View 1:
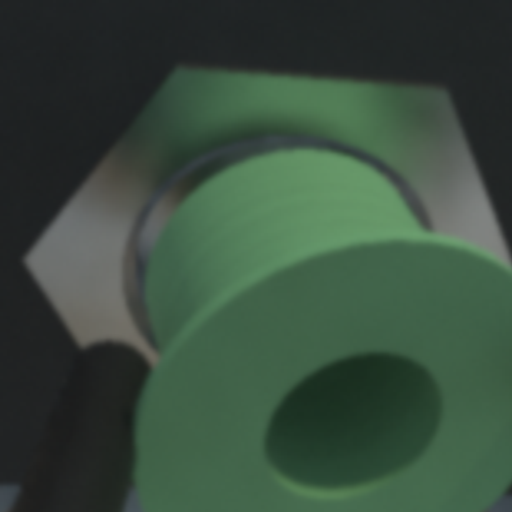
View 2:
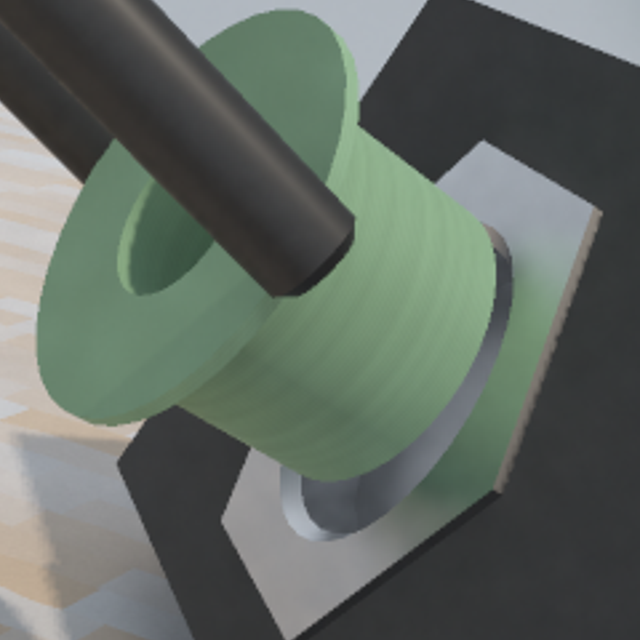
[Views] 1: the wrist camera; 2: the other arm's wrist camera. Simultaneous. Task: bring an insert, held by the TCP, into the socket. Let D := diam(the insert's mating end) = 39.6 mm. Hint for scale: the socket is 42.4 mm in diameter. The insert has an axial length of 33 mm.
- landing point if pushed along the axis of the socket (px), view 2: (403, 355)
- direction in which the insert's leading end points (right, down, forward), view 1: [-0.28, -0.48, 0.83]

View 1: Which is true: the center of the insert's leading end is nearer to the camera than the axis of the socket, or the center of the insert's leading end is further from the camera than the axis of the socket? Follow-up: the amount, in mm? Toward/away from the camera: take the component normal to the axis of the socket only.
nearer, 3.3 mm

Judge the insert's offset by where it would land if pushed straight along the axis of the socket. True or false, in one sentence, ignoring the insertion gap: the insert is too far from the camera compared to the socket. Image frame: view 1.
False, it is not too far from the camera.
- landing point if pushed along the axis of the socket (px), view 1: (280, 254)
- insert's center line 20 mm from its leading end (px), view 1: (324, 361)
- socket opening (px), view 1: (281, 272)
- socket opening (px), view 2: (390, 378)
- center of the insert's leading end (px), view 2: (377, 339)

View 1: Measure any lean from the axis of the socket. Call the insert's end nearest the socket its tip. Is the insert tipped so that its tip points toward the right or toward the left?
Its tip points toward the left.

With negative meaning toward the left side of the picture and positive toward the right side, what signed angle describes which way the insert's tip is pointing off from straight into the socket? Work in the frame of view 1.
-9°
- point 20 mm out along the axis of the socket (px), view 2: (264, 300)
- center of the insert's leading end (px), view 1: (283, 271)
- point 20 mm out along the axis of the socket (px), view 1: (296, 363)
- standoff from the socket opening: 4.3 mm
